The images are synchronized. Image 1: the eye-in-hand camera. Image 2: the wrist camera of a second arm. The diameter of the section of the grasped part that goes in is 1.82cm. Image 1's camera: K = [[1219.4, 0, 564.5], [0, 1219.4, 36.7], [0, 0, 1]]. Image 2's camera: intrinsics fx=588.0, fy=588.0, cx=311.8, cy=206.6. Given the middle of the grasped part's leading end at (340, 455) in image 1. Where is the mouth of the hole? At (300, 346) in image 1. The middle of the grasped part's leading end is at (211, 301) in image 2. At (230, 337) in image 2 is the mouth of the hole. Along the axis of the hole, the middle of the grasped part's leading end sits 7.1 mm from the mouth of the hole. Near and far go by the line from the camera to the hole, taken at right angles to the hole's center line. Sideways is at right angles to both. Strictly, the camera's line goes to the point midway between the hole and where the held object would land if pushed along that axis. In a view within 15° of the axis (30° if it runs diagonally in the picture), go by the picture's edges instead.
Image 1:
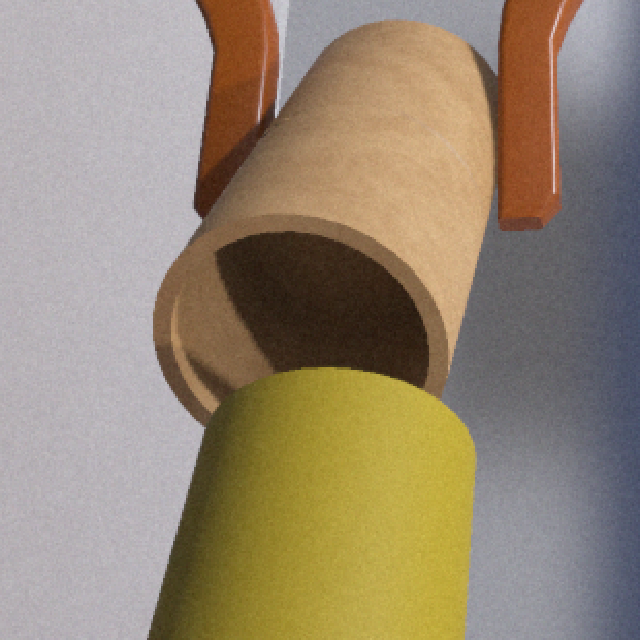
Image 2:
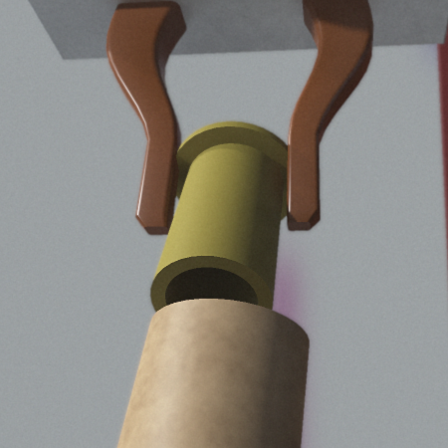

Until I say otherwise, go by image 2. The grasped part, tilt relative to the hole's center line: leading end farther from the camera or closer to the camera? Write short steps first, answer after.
Leading end at (211, 301)
30 mm back along its center line: (235, 185)
If it were straight, that would be at (241, 152)
The difference has a component of 28.6 px farther from the camera
At about 3.48 px/mm, that's 28.6 / 3.48 = 8.2 mm
Its back end leans asin(8.2 / 30) = 16° that way, so its leading end points closer to the camera
Answer: Closer

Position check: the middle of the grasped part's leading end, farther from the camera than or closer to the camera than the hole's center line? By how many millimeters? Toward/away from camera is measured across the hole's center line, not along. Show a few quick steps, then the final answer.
Image 2: leading end at (211, 301), hole at (230, 337)
Image 1: leading end at (340, 455), hole at (300, 346)
Let g be the gap along the axis, d the offset away from image 2's camera, and s the offset to the right in image 2
s ≈ -3.5 mm
In image 2 it looks 4.8 mm out along the axis: 0.91 g - 0.41 d - 0.01 s = 4.8
In image 1 it looks 5.4 mm out along the axis: 0.61 g + 0.62 d + 0.49 s = 5.4
Solving: g = 7.2 mm, d = 4.4 mm
Answer: Farther, 4.4 mm
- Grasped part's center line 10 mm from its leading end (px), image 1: (316, 598)
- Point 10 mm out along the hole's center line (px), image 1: (258, 438)
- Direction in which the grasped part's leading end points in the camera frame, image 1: [0.00, -0.59, 0.81]
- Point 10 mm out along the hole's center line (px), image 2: (241, 274)
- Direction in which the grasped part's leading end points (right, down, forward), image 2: [-0.01, 0.60, -0.80]
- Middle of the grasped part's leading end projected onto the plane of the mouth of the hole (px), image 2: (202, 346)
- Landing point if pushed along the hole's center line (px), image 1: (364, 389)

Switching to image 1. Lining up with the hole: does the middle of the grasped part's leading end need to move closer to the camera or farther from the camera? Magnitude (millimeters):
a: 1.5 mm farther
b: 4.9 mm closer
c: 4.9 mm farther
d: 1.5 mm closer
d

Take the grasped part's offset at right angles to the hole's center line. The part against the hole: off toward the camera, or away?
away

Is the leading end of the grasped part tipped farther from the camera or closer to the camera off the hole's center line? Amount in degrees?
Closer, 13 deg

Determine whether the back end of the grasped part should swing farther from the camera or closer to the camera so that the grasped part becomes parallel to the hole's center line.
Closer
